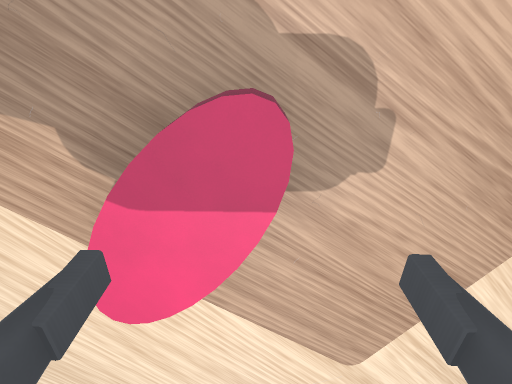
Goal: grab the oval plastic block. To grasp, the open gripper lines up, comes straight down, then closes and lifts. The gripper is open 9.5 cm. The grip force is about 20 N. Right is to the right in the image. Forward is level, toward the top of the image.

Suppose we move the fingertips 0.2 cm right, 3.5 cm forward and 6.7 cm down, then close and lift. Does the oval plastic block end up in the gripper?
No.

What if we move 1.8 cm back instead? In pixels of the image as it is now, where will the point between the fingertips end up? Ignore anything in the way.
(255, 307)

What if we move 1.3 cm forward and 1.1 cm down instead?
(255, 214)

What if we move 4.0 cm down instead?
(255, 206)

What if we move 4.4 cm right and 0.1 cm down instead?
(391, 267)

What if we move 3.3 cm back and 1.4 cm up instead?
(254, 371)

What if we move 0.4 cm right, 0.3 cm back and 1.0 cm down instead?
(266, 256)
